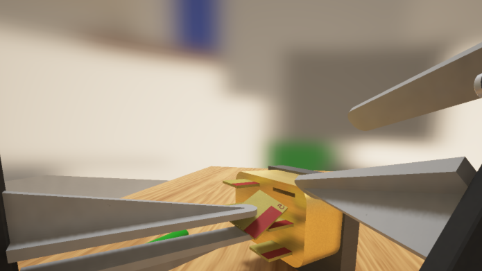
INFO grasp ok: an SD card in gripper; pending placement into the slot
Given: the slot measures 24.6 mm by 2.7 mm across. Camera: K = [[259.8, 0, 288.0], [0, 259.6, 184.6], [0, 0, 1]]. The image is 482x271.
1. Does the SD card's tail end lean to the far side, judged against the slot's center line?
no
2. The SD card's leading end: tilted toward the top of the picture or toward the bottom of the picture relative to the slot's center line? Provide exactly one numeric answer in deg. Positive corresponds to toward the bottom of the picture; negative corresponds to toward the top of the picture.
-26
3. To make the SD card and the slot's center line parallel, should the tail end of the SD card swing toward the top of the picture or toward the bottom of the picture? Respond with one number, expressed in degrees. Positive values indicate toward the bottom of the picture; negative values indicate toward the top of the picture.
-26
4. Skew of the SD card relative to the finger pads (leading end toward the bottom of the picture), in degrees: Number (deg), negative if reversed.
-24
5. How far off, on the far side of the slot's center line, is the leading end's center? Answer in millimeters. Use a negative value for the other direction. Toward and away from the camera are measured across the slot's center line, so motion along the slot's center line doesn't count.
1.4
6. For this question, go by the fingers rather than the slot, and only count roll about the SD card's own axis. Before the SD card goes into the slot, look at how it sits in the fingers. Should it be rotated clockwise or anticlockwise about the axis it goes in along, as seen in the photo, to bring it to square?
It should be rotated anticlockwise.
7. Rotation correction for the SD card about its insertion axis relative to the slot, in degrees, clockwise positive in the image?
-27
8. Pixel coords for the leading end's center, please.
[273, 199]
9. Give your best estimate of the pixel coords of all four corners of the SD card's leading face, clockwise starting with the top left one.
[259, 189], [288, 207], [287, 209], [259, 191]
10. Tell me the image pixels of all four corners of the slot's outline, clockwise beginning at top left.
[272, 187], [295, 193], [294, 197], [272, 190]
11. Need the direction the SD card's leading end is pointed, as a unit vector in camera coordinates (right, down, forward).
[0.58, -0.50, 0.64]
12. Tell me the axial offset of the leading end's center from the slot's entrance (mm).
8.0
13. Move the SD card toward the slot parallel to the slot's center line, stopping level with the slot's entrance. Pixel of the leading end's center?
[282, 197]
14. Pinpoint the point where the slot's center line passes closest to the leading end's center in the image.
[273, 193]
